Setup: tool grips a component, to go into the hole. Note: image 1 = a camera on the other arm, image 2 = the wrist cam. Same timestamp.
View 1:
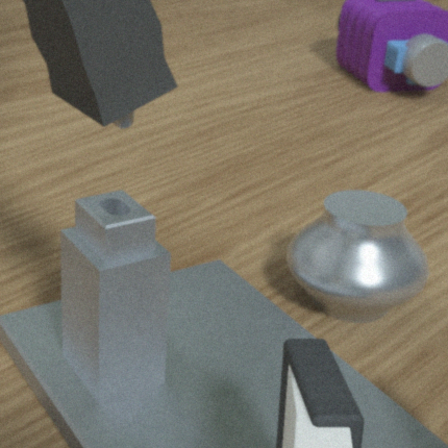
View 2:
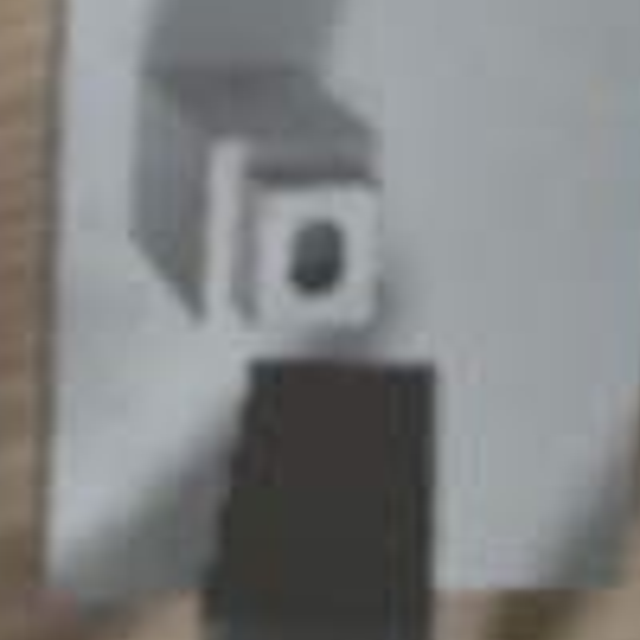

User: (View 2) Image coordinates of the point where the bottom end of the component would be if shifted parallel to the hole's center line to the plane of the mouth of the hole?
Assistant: (270, 360)

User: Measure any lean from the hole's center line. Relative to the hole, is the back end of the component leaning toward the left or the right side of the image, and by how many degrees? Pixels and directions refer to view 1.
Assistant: Toward the left side, 16.4 degrees

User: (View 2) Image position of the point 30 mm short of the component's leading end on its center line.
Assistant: (323, 614)

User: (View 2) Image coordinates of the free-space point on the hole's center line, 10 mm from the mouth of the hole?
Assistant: (357, 296)

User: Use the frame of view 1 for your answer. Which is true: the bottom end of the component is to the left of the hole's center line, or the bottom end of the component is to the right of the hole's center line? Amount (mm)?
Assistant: Right, 1.1 mm

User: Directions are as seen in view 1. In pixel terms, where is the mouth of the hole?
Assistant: (114, 206)

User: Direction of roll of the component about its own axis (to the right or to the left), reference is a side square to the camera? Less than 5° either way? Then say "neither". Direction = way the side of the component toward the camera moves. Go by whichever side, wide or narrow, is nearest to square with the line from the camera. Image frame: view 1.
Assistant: Right

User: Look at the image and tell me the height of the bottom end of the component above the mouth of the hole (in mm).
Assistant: 18.5 mm

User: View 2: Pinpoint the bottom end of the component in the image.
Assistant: (341, 443)

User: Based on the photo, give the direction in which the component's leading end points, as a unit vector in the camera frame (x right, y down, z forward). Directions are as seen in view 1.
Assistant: [0.27, 0.79, 0.55]

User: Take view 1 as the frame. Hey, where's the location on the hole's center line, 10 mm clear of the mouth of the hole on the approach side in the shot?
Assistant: (115, 152)

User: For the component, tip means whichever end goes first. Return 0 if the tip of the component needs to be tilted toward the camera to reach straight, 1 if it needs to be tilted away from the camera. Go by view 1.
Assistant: 0

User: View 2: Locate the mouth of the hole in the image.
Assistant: (317, 257)

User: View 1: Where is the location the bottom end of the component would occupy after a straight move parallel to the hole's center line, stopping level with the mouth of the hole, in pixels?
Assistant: (121, 231)

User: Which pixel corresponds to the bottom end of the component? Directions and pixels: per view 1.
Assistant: (122, 122)

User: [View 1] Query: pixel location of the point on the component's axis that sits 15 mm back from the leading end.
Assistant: (94, 32)

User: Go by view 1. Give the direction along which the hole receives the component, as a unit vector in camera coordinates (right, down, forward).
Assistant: [-0.01, 0.90, 0.44]

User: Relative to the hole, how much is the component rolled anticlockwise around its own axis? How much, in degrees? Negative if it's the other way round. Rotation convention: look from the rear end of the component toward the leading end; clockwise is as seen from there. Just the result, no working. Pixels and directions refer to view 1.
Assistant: 2.2

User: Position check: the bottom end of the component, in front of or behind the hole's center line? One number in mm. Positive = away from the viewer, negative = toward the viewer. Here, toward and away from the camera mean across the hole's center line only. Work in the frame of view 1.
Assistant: -8.9

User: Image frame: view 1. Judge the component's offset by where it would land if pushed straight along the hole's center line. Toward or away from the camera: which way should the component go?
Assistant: Away from the camera

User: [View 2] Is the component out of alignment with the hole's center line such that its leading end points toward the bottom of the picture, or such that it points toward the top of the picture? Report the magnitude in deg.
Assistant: Up, 1.4°

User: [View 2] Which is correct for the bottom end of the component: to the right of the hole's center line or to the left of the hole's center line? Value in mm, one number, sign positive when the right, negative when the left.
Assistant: -2.6
